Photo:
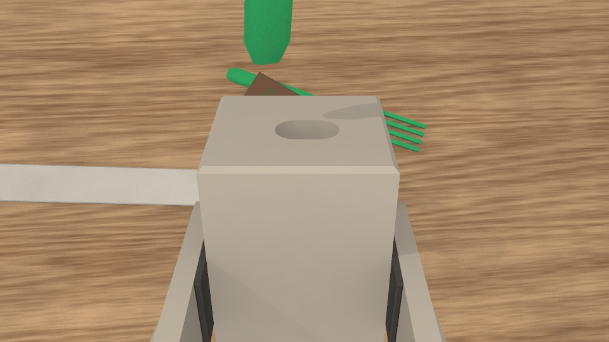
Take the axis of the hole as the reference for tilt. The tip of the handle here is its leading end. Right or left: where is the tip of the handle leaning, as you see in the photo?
left
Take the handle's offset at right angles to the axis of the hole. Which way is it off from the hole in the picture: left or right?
Left
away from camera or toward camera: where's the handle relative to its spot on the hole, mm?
away from camera, 4 mm
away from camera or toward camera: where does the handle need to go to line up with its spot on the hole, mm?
toward camera, 4 mm
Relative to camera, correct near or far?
Near
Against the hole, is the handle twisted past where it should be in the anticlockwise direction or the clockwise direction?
anticlockwise
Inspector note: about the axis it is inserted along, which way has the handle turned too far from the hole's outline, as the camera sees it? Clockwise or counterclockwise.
counterclockwise
